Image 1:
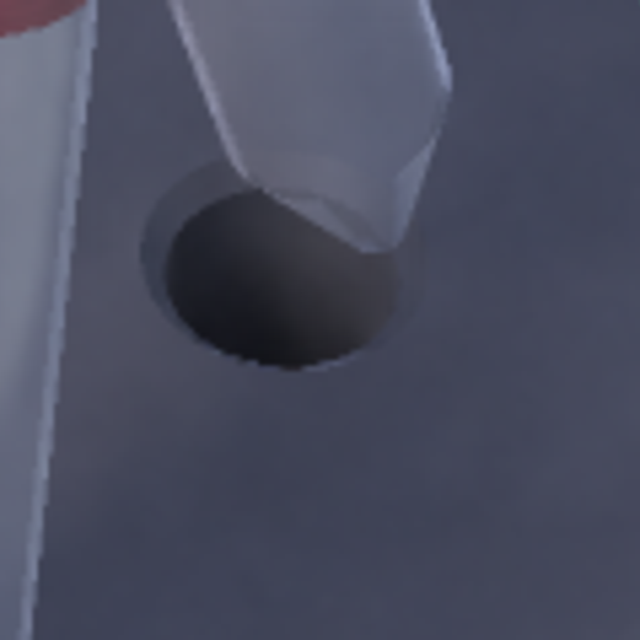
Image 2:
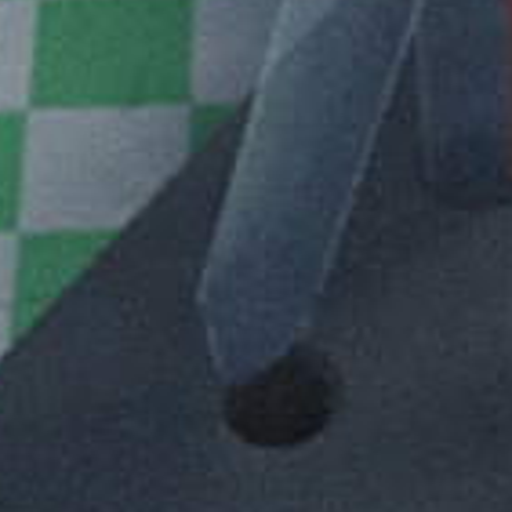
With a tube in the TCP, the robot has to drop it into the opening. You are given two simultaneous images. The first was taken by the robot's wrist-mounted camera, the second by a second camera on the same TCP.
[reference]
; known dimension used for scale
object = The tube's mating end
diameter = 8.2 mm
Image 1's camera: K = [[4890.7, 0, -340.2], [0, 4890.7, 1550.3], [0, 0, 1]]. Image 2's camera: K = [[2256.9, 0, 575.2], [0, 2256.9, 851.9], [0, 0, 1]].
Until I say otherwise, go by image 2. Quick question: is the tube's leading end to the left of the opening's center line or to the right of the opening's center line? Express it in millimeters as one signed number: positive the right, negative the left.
-3.1

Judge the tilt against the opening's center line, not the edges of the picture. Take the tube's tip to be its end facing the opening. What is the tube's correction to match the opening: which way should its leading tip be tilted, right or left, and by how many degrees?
Right, 20 degrees

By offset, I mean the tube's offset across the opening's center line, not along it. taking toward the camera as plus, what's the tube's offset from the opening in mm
-1.0 mm

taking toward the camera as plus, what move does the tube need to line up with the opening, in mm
+1.0 mm

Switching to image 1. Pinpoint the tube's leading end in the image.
(378, 230)

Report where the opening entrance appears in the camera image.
(284, 258)

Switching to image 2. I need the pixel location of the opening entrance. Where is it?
(276, 395)

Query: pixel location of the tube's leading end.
(231, 376)

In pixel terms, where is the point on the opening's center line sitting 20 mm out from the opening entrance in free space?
(242, 210)

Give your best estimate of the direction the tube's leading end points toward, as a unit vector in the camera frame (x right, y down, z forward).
[-0.34, 0.51, 0.79]

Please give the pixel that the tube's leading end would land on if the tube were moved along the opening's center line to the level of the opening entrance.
(235, 392)

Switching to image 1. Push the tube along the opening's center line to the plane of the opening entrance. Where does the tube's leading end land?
(372, 265)
